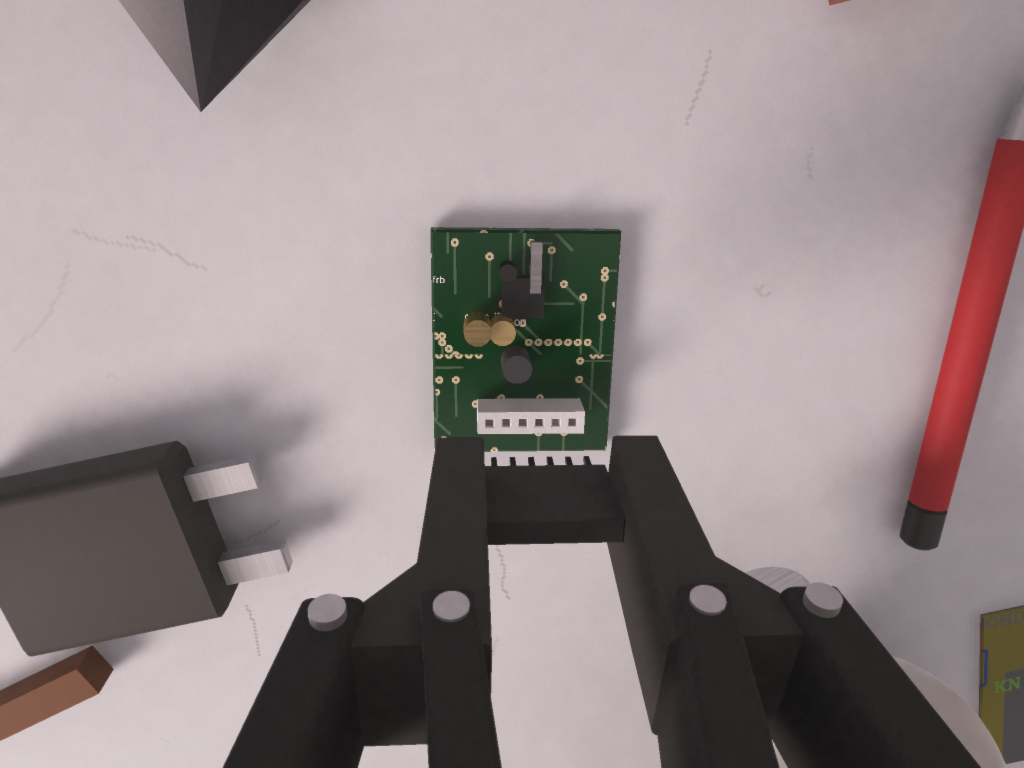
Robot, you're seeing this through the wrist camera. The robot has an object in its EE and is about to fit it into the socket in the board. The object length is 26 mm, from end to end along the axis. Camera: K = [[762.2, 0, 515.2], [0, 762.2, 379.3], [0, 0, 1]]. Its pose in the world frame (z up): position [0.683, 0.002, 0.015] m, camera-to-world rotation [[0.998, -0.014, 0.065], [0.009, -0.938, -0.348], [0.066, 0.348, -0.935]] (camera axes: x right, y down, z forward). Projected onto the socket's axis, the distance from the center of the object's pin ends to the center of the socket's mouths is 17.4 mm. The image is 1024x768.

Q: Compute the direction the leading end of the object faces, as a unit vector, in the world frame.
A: [0.00, 0.01, -1.00]

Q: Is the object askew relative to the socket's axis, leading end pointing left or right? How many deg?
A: 0°

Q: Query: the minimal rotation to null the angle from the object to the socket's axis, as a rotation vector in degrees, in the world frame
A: [0, 0, 0]

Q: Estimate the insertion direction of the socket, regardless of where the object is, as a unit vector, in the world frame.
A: [0.00, 0.00, -1.00]
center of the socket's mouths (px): (531, 422)
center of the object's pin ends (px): (540, 459)
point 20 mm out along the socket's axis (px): (540, 466)
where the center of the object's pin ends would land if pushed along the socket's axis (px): (532, 422)
